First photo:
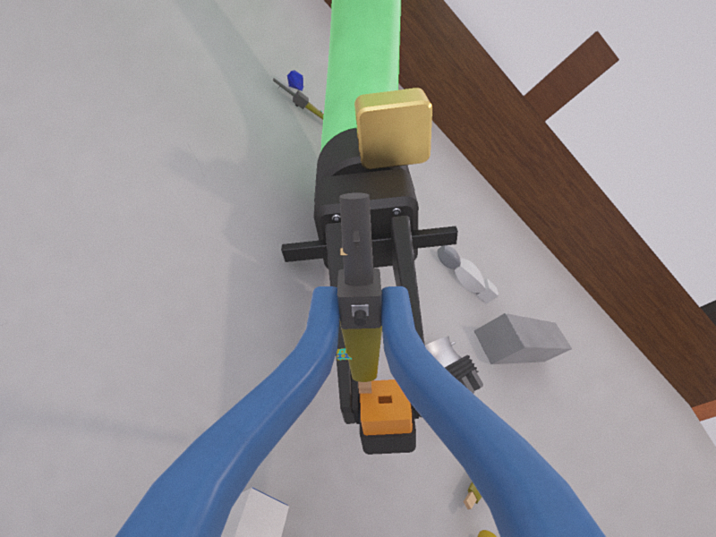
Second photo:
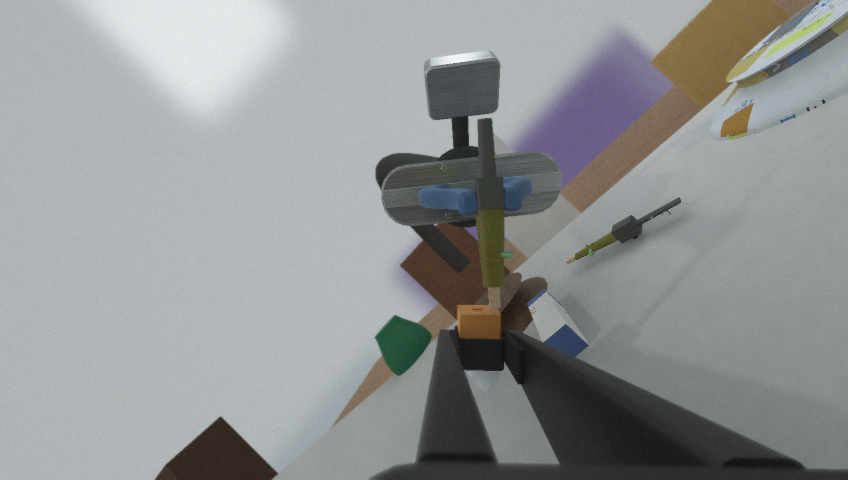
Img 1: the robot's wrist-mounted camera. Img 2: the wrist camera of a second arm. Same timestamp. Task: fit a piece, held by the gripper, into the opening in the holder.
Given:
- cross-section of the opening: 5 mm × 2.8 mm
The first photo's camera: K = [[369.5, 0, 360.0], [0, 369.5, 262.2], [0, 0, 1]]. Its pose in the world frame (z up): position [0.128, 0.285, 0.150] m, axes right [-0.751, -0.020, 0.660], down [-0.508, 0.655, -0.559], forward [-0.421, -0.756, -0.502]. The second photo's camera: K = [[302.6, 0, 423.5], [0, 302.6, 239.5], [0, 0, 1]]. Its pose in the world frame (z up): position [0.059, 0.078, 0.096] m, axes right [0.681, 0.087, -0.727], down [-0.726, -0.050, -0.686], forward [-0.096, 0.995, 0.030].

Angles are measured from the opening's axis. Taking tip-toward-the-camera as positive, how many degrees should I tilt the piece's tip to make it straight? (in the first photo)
2 degrees

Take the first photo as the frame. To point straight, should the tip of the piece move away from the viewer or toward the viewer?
toward

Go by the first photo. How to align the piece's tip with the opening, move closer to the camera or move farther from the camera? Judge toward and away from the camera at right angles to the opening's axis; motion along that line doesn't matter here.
Closer

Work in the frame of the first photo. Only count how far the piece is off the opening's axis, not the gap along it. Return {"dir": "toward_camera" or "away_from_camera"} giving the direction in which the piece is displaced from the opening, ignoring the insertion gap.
{"dir": "away_from_camera"}

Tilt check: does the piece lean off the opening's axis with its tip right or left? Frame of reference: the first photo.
Left

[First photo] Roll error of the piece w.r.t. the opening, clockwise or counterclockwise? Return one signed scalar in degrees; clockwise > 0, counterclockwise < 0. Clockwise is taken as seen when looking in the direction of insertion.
0
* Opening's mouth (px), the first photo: (384, 399)
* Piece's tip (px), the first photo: (365, 390)
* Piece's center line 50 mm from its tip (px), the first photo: (360, 299)
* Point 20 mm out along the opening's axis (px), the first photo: (381, 368)
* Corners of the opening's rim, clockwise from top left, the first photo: (378, 396), (391, 395), (392, 402), (378, 403)
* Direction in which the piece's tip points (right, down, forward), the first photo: [0.04, 0.74, 0.68]
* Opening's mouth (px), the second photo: (478, 309)
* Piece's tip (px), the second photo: (494, 307)
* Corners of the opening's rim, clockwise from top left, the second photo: (472, 308), (483, 308), (484, 310), (473, 310)
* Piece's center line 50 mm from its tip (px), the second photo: (488, 195)
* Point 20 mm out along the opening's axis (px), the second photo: (478, 265)
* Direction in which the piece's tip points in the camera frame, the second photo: [0.06, 1.00, 0.02]
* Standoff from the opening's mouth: 1.8 mm
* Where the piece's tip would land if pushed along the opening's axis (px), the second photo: (494, 311)
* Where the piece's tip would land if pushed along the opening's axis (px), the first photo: (365, 392)

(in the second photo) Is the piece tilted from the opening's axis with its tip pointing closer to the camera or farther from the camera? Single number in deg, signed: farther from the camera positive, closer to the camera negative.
-1
